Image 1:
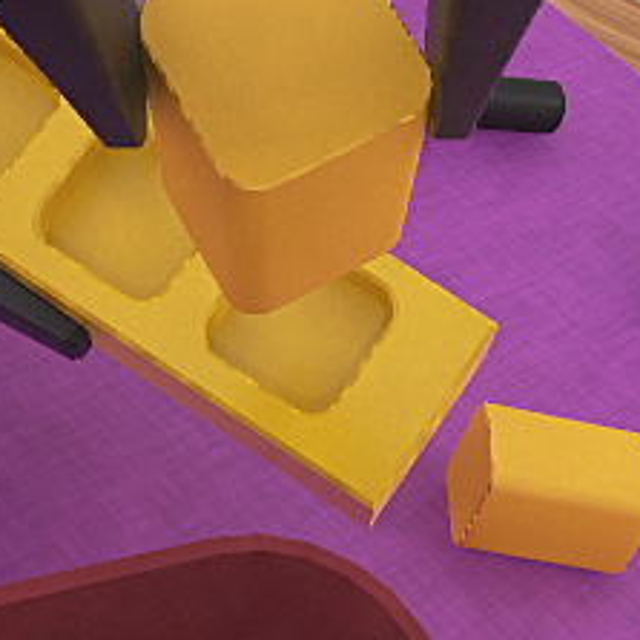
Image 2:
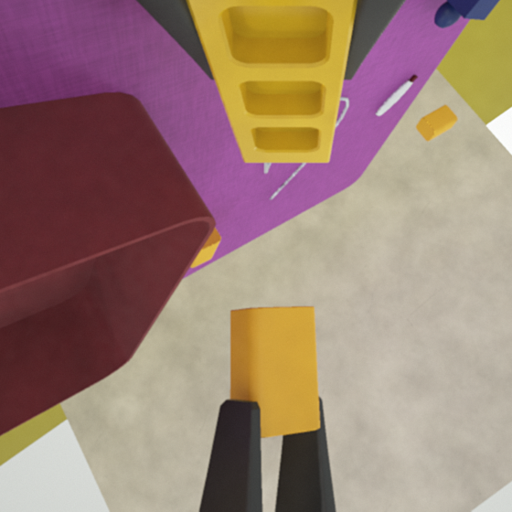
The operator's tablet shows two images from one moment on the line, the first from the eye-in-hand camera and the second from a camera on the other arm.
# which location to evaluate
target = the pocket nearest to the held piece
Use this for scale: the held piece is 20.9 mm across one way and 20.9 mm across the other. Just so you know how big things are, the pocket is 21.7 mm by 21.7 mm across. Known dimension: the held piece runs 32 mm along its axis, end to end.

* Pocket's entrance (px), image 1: (299, 319)
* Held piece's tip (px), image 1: (281, 201)
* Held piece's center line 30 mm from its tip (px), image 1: (285, 64)
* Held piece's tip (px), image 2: (271, 308)
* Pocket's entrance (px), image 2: (285, 140)
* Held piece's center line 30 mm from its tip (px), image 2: (274, 418)
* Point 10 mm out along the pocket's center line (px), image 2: (285, 169)
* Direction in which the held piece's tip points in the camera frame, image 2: [-0.04, -0.96, 0.28]
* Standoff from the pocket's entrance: 53.6 mm
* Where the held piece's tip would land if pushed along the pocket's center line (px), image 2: (274, 140)
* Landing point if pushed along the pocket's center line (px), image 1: (285, 341)
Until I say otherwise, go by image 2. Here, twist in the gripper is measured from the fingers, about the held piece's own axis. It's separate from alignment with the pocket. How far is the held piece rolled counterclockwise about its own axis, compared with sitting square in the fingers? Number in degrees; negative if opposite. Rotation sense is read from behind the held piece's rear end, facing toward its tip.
+28
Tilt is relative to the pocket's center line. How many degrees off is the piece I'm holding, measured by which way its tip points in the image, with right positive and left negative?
-2°
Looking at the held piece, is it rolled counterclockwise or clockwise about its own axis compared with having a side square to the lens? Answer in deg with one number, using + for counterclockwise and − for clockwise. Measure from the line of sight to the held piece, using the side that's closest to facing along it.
-23
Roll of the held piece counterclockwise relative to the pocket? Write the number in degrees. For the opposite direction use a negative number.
-27
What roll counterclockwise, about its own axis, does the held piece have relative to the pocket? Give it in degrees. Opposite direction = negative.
-27
